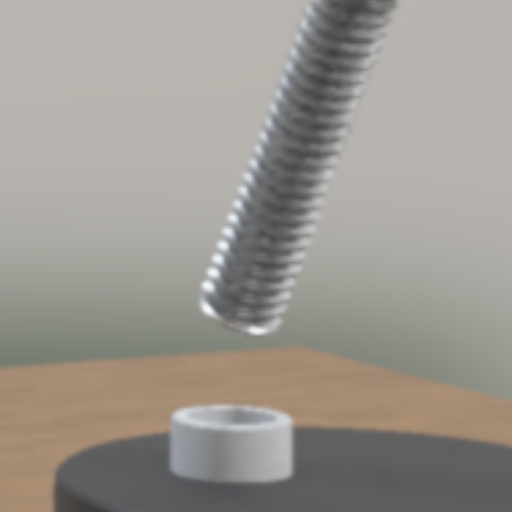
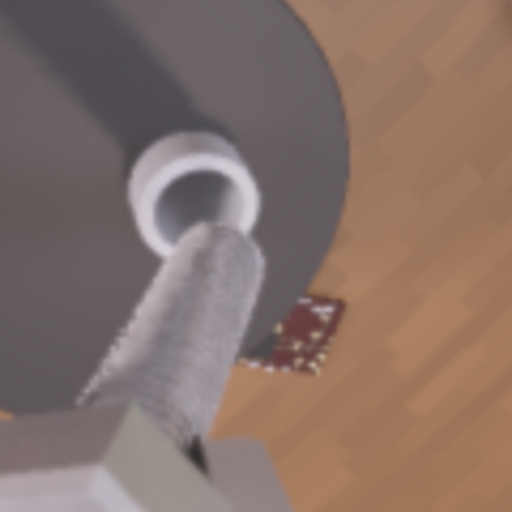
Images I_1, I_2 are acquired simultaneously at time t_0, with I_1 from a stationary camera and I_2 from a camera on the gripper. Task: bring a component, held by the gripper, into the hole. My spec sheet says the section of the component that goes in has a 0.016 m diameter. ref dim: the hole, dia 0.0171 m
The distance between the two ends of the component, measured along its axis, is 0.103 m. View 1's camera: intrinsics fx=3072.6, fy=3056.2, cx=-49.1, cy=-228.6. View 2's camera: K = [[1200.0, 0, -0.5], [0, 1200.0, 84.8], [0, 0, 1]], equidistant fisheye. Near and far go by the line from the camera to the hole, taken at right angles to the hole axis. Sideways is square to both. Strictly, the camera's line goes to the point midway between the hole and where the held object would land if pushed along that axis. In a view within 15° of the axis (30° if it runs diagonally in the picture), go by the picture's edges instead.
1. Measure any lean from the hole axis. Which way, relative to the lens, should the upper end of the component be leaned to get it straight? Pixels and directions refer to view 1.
Away from the lens
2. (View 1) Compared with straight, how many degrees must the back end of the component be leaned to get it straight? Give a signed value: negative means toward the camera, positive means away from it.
+18°
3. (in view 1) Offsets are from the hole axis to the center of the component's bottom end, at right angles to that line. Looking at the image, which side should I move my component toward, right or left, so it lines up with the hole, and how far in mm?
Left, 0.8 mm
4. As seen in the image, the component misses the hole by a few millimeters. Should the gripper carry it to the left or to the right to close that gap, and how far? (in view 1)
To the left, 0.8 mm
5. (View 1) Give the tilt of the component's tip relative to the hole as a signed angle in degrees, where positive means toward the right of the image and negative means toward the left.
-17°
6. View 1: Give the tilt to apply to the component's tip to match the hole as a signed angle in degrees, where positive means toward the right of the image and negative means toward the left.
+17°
